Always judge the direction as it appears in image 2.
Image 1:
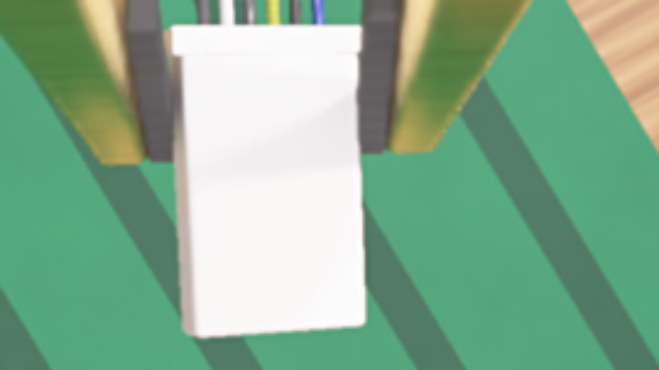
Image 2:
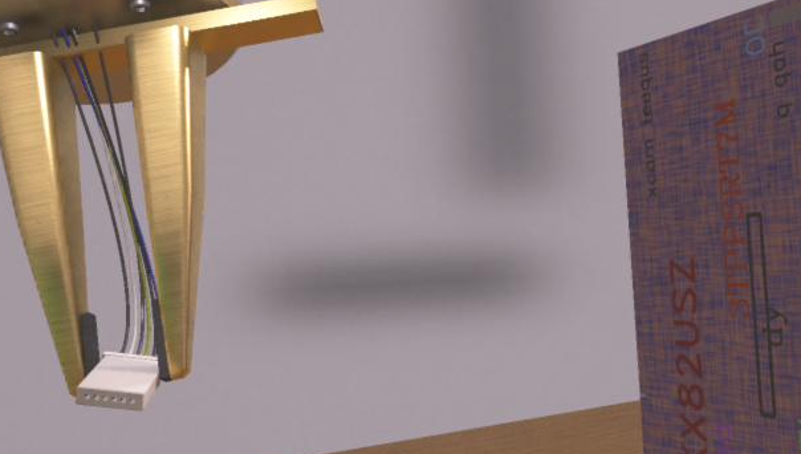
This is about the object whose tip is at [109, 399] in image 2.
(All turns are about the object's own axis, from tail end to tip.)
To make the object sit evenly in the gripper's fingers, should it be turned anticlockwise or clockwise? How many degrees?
anticlockwise, 19.1°
